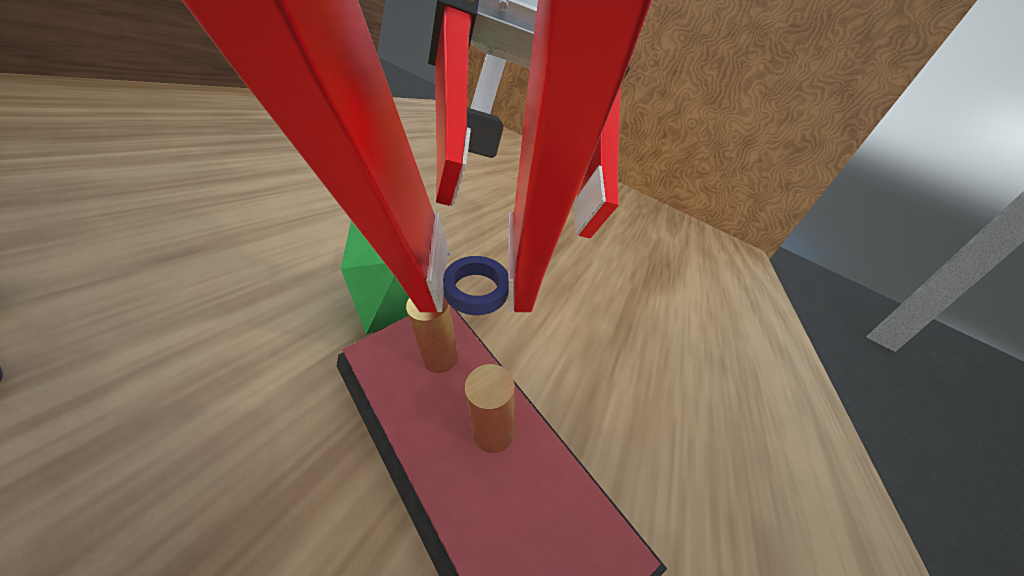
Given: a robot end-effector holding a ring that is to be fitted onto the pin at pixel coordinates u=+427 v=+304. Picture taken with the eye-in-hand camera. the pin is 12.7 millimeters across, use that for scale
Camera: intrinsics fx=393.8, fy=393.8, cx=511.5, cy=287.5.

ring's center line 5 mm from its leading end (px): [476, 279]
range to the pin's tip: 12.3 cm
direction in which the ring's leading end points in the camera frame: [-0.10, 0.67, 0.73]
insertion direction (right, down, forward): [0.00, 0.68, 0.74]
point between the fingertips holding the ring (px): [477, 279]

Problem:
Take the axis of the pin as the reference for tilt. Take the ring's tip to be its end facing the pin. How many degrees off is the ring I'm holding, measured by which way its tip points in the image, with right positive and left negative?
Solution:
-5°

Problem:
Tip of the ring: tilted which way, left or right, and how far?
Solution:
5° to the left
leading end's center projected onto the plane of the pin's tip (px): [477, 298]
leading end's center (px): [476, 290]
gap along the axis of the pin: 4 mm
